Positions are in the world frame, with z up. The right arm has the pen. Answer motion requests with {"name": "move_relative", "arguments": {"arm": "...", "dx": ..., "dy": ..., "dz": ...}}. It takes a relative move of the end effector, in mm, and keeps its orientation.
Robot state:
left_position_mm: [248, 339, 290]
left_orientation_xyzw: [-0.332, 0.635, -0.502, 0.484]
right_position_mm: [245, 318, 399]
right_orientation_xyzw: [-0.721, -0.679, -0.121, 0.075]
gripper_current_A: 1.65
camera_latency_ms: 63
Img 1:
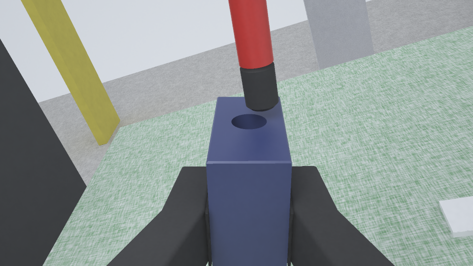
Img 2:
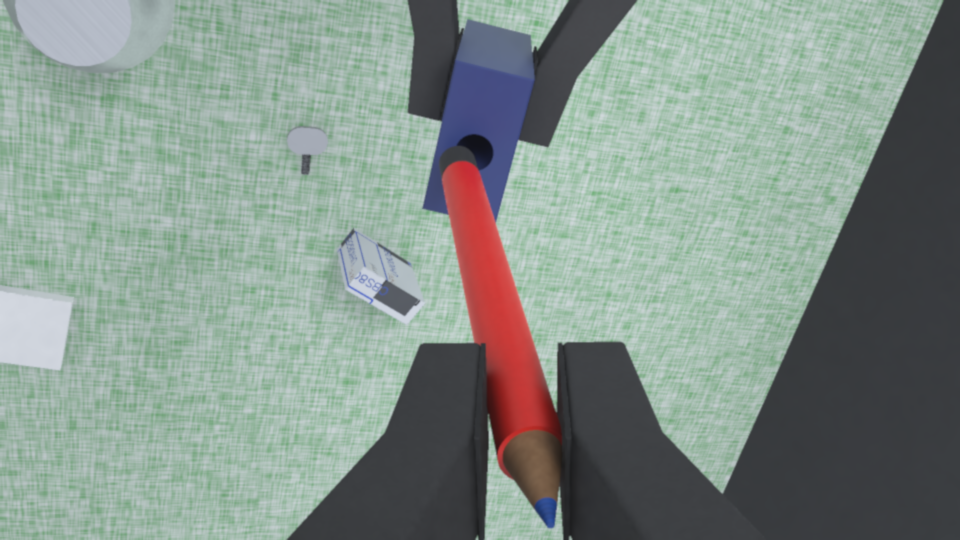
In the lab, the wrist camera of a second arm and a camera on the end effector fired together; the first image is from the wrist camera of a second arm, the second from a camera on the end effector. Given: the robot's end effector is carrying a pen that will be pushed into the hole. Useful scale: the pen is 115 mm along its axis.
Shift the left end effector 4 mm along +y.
{"name": "move_relative", "arguments": {"arm": "left", "dx": 0, "dy": 4, "dz": 0}}
